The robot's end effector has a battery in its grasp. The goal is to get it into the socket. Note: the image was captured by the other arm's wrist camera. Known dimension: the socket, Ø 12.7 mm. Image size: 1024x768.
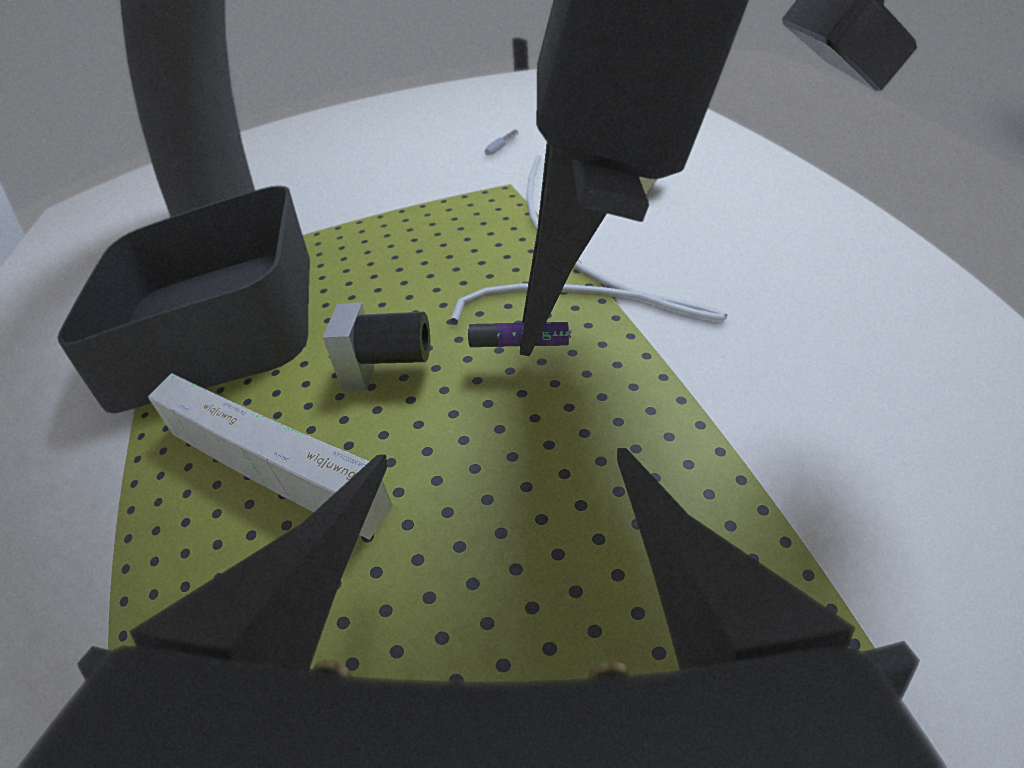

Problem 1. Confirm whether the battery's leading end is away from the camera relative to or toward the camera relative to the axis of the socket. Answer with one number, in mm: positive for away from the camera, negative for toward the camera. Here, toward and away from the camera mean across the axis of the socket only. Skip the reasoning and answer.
0.8
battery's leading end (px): (469, 335)
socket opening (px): (425, 336)
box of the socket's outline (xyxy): [422, 322, 428, 350]
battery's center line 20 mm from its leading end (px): (514, 334)
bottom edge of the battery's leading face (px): (469, 347)
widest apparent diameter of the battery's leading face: 23 px
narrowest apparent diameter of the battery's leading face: 3 px
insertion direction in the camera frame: [-1.00, 0.02, 0.06]
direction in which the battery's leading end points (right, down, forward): [-1.00, 0.01, 0.06]
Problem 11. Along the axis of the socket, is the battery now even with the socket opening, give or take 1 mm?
no
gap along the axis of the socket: 19.9 mm
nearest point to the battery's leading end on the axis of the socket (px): (468, 335)
